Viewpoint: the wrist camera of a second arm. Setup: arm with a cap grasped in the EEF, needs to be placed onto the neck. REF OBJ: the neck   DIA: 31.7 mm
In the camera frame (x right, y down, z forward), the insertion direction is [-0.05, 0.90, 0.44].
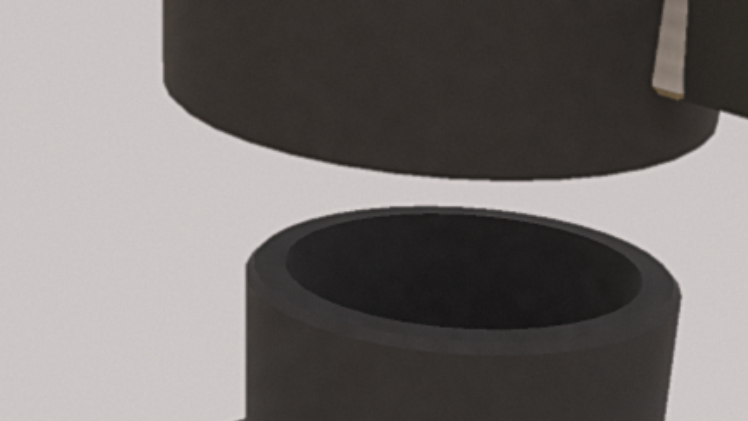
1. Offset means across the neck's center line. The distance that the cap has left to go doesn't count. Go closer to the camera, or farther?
Farther.

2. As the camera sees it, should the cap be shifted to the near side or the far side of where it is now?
the far side

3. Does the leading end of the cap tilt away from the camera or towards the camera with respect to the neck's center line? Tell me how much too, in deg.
Away, 3°

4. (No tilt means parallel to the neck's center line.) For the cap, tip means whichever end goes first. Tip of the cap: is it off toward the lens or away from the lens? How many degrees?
Away from the lens, 3°

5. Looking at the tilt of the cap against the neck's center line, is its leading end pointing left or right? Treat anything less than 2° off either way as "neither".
neither

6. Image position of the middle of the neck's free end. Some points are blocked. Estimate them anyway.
(464,265)

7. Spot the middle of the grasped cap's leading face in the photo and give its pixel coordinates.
(441,93)

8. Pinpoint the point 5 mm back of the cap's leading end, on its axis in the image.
(447,16)

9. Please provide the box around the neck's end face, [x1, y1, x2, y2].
[254, 205, 673, 342]

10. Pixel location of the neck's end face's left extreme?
(255,252)

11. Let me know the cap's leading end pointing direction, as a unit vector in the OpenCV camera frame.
[-0.07, 0.87, 0.49]

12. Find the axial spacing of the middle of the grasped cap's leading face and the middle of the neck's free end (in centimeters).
1.3 cm

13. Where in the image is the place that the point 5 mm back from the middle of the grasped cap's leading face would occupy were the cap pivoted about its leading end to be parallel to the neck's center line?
(446,15)

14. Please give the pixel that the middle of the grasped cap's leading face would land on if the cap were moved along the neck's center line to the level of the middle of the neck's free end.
(431,279)
